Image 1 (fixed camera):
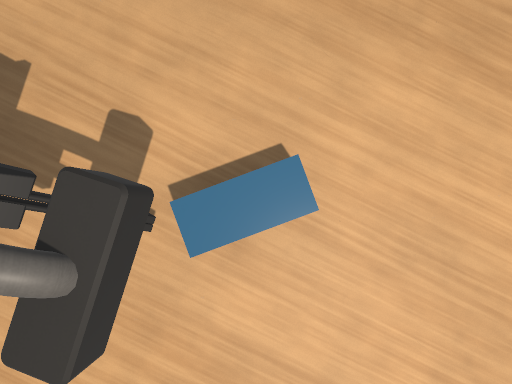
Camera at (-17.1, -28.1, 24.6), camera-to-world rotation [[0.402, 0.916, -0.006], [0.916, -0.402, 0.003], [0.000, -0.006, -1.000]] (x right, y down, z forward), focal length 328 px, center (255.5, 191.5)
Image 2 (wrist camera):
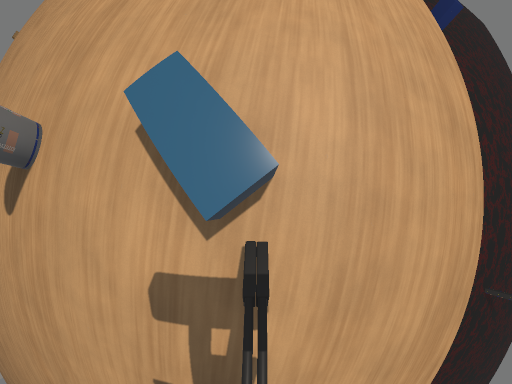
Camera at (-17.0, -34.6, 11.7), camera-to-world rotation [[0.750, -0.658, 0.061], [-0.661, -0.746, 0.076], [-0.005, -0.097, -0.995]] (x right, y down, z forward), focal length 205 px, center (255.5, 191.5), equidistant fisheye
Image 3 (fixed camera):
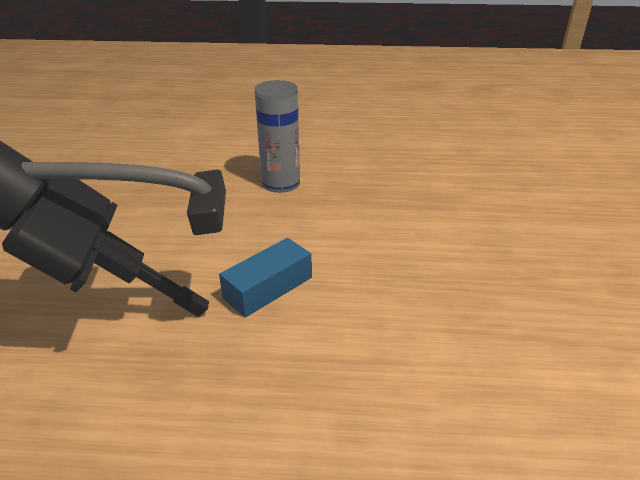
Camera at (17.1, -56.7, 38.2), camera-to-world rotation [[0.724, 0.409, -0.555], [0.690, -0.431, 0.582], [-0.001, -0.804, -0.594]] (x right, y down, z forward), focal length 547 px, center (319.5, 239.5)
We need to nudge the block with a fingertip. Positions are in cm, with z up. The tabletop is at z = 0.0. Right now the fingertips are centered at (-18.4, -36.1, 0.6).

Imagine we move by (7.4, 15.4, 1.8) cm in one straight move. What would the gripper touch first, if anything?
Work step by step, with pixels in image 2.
Path of the gripper's tip: (256, 249) to (193, 12)
Height above the table: 0.6 cm to 2.4 cm
After 2.1 cm, a finger hits the block at (234, 203).
Answer: The block
